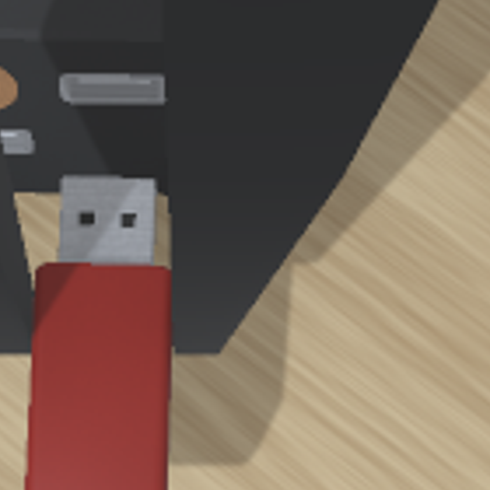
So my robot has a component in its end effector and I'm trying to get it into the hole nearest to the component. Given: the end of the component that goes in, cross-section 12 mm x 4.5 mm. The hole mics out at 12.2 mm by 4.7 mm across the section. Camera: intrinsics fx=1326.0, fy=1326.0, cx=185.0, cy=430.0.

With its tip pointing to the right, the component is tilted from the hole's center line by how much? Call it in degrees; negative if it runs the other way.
1
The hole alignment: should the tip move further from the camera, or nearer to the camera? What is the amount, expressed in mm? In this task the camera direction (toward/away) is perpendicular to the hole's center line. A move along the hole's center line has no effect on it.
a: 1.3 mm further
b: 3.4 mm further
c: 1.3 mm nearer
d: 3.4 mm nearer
b
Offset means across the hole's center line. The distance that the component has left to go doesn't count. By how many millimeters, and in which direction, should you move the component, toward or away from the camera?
3.4 mm away from the camera
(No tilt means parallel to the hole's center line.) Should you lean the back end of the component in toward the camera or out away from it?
toward
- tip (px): [109, 182]
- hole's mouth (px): [114, 88]
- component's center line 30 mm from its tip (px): [100, 412]
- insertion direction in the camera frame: [0.00, -0.95, 0.31]
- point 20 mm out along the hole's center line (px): [111, 222]
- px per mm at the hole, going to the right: 7.4
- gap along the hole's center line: 16.0 mm
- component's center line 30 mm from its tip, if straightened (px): [105, 403]
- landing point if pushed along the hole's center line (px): [112, 74]
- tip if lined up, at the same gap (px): [112, 195]
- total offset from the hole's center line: 3.4 mm
